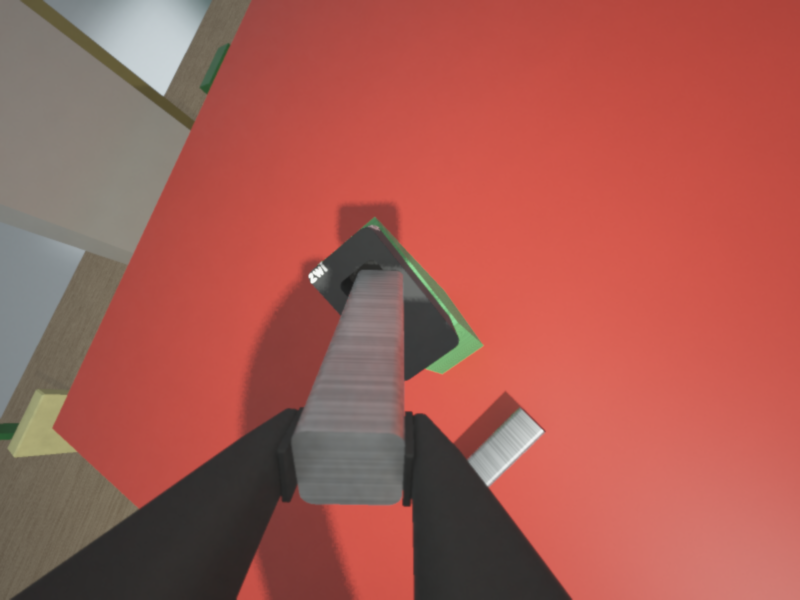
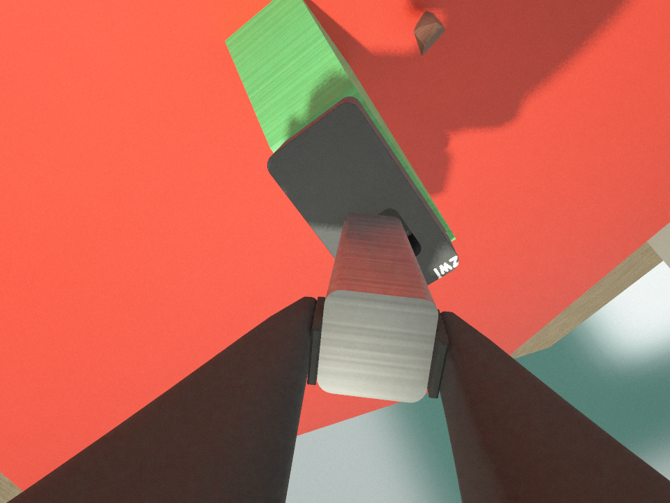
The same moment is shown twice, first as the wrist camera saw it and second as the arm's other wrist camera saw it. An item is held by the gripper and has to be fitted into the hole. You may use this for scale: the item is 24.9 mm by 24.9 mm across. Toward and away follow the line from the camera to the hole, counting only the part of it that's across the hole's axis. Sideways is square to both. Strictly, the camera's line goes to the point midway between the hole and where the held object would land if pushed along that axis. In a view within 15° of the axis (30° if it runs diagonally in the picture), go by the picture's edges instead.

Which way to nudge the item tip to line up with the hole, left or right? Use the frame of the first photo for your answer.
Left
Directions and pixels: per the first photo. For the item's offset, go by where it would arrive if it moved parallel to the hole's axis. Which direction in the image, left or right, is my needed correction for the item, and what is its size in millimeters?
Left, 6.0 mm
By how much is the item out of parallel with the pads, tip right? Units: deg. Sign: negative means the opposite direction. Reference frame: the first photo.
-1
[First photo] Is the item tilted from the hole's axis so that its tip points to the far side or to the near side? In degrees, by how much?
7 degrees to the near side
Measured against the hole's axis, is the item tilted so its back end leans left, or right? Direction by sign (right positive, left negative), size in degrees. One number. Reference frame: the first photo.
+4
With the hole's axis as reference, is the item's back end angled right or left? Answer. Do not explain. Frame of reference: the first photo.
Right
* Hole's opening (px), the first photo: (369, 288)
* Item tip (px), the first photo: (380, 291)
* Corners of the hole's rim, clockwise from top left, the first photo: (337, 285), (372, 256), (401, 292), (367, 319)
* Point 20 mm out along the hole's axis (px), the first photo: (365, 298)
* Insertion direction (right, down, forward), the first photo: [0.00, -0.29, 0.96]
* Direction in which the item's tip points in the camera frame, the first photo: [-0.01, -0.42, 0.91]
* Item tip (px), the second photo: (370, 242)
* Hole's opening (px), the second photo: (384, 243)
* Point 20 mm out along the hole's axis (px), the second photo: (386, 261)
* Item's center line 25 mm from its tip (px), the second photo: (371, 256)
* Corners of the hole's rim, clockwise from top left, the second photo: (343, 236), (392, 204), (424, 250), (376, 280)
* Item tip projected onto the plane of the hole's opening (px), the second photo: (370, 240)
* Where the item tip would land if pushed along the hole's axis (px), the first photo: (380, 290)
